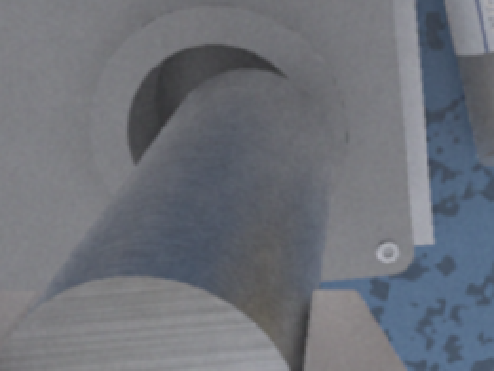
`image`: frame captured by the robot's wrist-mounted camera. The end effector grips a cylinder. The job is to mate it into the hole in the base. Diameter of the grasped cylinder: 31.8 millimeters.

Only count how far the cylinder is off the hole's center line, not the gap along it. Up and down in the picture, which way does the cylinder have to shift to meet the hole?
Up
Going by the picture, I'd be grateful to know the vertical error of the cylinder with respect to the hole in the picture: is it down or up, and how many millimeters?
Down, 1.7 mm
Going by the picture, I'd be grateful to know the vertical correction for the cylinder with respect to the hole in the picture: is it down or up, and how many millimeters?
Up, 1.7 mm
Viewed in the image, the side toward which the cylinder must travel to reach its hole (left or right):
Left
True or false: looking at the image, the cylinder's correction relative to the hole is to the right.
False
